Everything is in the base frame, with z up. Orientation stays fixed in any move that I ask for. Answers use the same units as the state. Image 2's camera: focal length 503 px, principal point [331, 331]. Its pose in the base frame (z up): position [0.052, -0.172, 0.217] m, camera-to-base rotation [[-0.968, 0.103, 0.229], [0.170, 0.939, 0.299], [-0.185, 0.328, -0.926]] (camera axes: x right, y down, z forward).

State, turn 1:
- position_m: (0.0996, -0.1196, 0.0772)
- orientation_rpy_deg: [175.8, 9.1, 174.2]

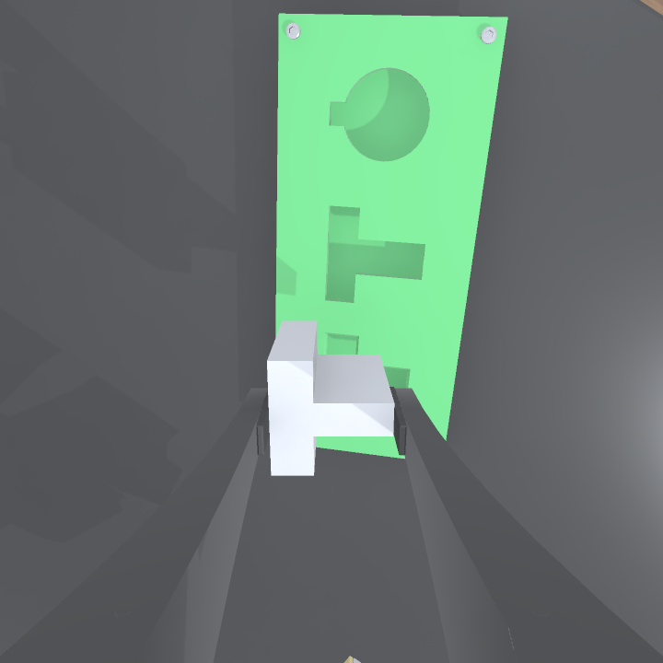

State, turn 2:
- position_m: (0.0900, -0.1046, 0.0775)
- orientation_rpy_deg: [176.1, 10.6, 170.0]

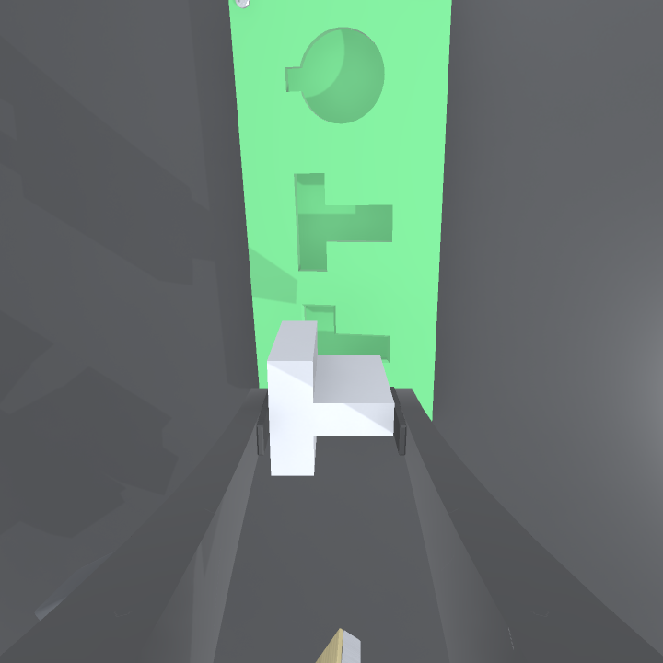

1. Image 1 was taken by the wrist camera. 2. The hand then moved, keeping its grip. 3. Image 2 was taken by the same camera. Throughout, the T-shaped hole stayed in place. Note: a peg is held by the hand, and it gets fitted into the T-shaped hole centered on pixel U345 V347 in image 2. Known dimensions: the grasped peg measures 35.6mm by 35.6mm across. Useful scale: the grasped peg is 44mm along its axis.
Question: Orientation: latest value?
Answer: [176.1, 10.6, 170.0]
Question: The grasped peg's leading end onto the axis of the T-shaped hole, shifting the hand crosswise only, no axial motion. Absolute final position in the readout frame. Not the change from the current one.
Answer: (0.0906, -0.1004, 0.0775)
